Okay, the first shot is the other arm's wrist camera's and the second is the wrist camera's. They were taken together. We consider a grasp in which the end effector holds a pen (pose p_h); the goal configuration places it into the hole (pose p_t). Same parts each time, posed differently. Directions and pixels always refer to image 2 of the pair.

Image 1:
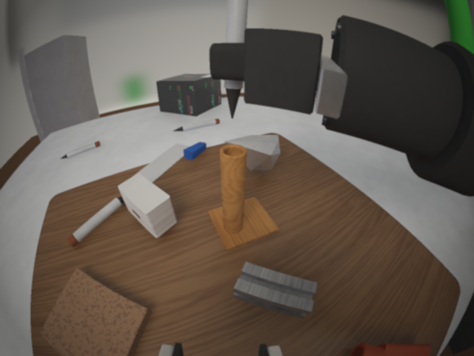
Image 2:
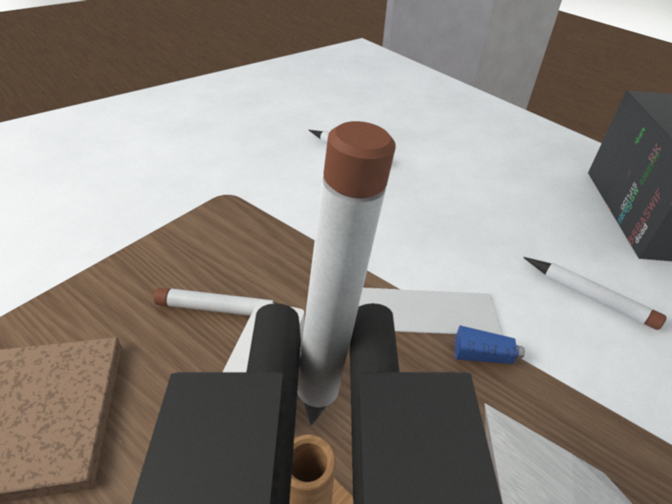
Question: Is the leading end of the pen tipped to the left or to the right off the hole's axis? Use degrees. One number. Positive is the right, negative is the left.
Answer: -4.6
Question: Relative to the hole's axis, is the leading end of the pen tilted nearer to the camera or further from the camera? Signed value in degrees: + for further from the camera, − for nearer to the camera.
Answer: 0.2
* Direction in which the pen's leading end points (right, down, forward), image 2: [-0.13, 0.74, 0.66]

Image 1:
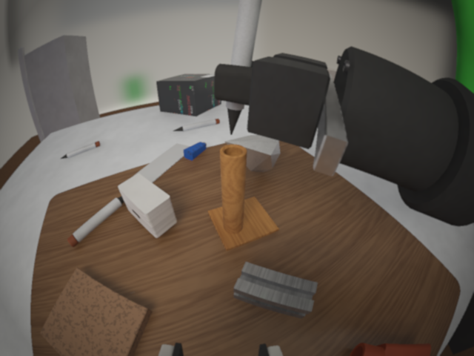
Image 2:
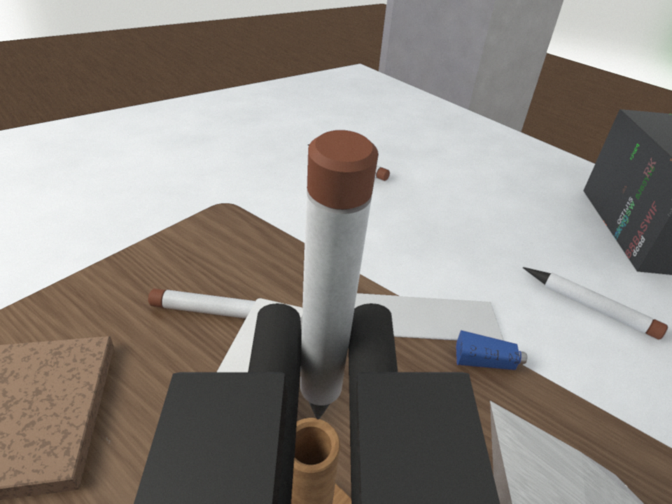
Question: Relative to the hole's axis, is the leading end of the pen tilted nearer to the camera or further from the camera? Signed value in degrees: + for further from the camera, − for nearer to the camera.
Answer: 7.1
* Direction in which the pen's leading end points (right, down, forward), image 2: [-0.07, 0.71, 0.71]

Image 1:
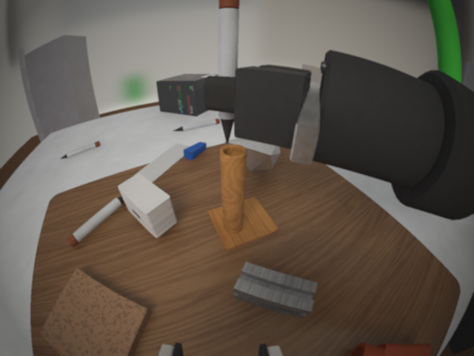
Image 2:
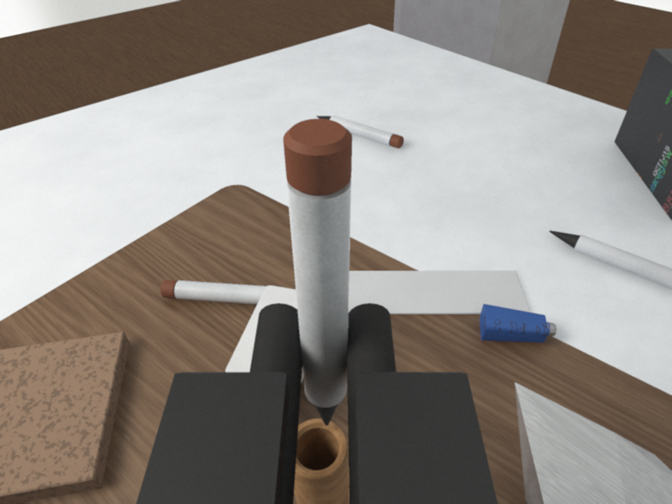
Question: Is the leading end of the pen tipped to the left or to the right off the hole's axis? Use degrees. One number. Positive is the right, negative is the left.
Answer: -1.3
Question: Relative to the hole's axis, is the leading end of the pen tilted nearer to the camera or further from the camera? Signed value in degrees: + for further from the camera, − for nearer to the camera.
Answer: 0.2
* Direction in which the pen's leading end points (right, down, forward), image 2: [0.00, 0.75, 0.67]
